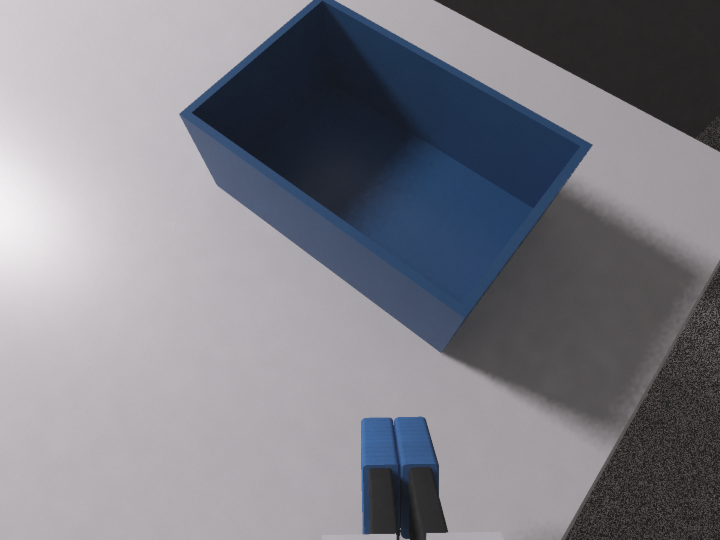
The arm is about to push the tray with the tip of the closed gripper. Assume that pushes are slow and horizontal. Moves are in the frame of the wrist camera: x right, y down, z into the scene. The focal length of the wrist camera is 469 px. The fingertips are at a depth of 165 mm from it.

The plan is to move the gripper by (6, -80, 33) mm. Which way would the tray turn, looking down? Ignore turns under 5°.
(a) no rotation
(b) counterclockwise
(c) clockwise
b

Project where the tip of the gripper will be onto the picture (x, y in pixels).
(401, 230)

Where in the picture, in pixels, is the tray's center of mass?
(379, 176)
